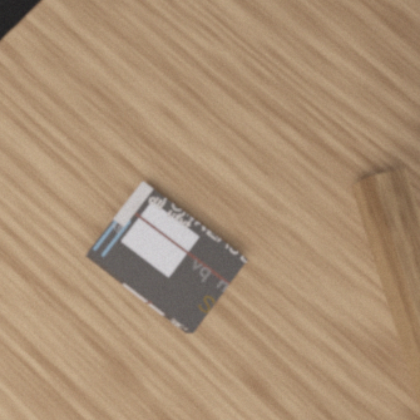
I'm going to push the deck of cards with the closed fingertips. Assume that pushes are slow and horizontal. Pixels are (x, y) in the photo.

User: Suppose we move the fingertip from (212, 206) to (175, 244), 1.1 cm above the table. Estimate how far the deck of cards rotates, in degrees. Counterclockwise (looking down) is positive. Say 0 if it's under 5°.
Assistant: 0
